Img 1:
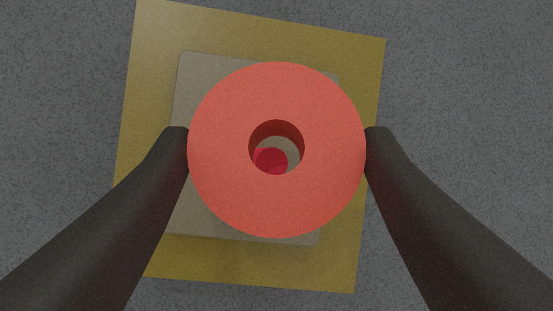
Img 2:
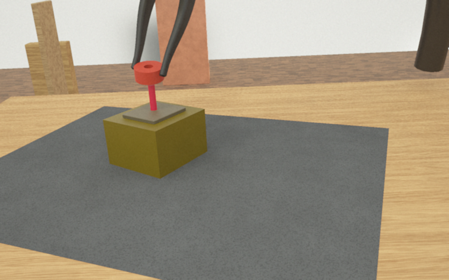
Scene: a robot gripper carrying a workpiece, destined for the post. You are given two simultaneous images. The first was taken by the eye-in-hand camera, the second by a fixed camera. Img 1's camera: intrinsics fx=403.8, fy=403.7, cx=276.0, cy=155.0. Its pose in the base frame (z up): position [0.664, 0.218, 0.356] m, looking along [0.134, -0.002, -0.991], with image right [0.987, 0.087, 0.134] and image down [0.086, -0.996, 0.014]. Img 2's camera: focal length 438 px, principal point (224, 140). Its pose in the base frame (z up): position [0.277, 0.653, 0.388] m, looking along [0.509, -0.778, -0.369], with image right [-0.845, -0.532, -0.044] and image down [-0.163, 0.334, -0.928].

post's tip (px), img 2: (151, 84)
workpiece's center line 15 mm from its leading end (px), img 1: (276, 149)
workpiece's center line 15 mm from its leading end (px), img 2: (148, 68)
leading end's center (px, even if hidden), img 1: (276, 158)
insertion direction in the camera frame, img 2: [0.04, 0.93, 0.37]
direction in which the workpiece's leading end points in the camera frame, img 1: [0.00, 0.16, 0.99]
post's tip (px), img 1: (271, 163)
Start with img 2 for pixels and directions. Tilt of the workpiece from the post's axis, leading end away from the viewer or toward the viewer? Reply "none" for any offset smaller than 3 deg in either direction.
away
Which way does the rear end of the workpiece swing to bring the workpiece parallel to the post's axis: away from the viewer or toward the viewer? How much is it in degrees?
away, 12 deg
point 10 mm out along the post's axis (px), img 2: (150, 77)
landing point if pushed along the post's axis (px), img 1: (272, 158)
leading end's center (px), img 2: (149, 78)
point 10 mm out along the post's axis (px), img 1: (276, 164)
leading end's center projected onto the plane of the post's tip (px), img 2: (150, 85)
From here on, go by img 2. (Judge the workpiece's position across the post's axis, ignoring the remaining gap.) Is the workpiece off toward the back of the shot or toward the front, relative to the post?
Toward the front
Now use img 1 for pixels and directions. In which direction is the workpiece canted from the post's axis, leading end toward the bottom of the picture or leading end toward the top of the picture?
down
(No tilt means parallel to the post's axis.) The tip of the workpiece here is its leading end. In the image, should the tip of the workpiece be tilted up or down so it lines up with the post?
up
